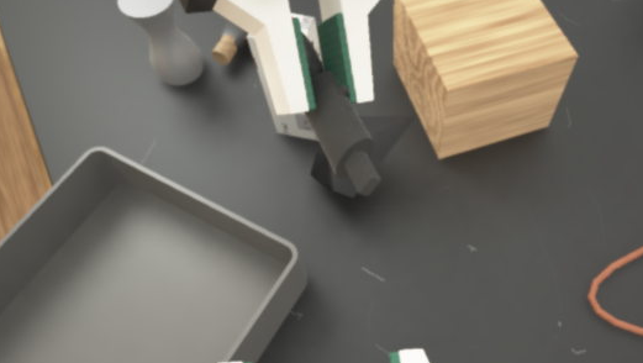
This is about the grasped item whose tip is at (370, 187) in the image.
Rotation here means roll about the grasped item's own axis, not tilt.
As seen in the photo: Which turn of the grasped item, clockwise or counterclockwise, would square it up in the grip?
counterclockwise
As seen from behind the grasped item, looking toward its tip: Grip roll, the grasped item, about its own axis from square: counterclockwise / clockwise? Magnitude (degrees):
counterclockwise, 31.8 degrees
